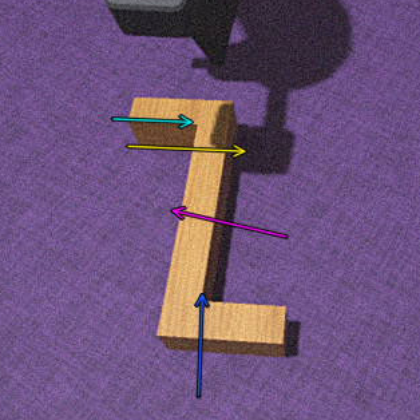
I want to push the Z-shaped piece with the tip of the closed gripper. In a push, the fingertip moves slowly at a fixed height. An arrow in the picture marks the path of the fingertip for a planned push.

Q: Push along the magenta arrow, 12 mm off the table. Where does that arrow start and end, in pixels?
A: From (286, 236) to (173, 210)

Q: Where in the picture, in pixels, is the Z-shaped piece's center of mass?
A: (203, 216)

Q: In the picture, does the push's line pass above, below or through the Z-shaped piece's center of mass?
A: Through it

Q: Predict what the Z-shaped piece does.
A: It slides along with almost no turn.
